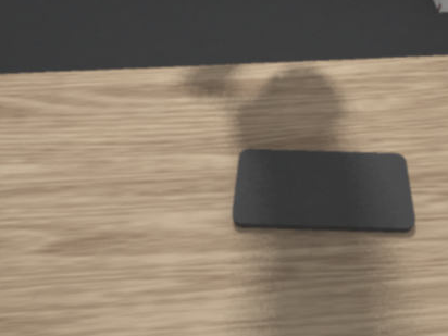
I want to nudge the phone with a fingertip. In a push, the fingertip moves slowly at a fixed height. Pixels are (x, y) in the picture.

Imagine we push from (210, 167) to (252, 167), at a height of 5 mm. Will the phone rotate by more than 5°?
No
